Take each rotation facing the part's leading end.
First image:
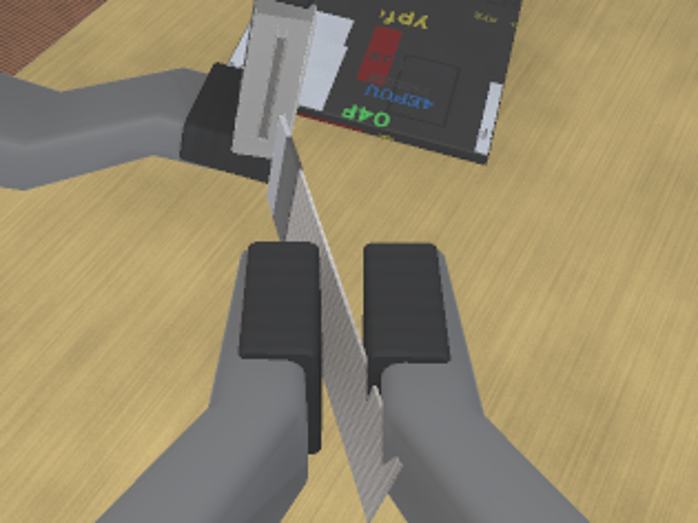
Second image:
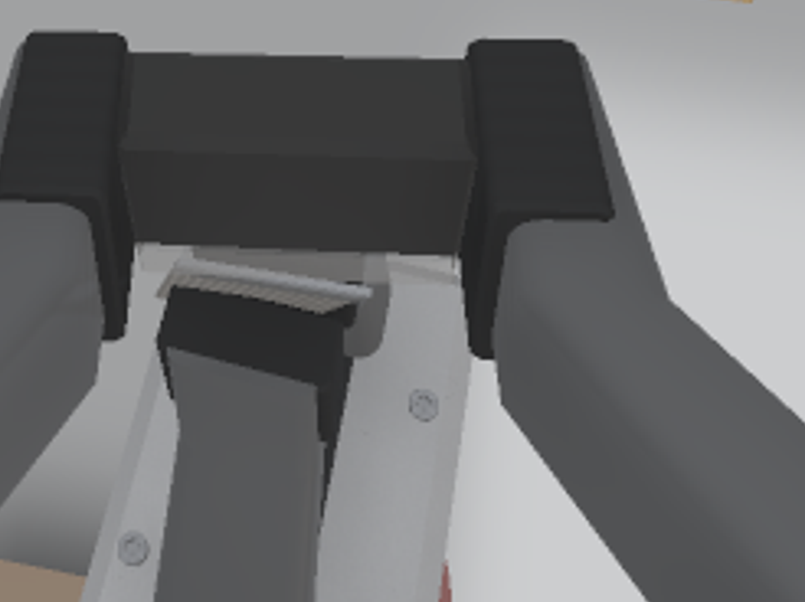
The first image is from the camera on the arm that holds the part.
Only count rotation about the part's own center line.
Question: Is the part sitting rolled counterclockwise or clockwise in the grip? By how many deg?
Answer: 10° counterclockwise
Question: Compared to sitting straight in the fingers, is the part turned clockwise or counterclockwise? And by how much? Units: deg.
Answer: 10° counterclockwise
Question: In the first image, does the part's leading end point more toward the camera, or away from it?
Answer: Away
